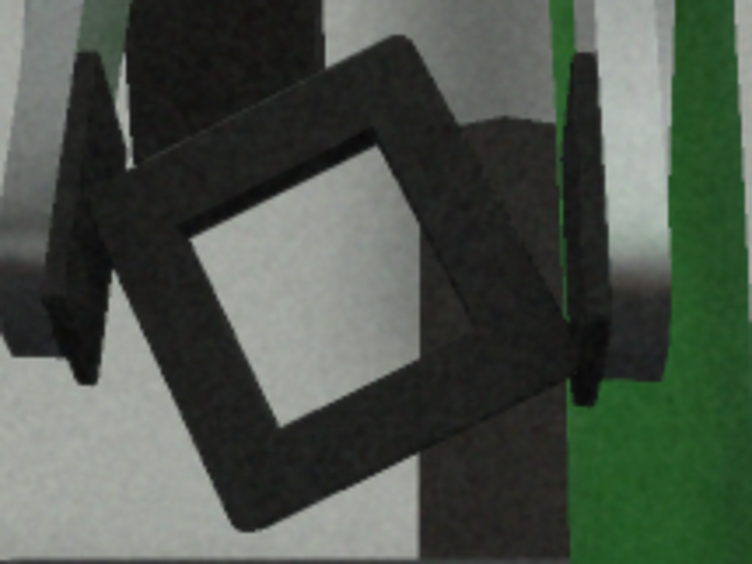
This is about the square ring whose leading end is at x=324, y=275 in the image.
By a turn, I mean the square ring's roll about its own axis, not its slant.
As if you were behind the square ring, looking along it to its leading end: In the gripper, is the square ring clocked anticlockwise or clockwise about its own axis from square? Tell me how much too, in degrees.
clockwise, 28°
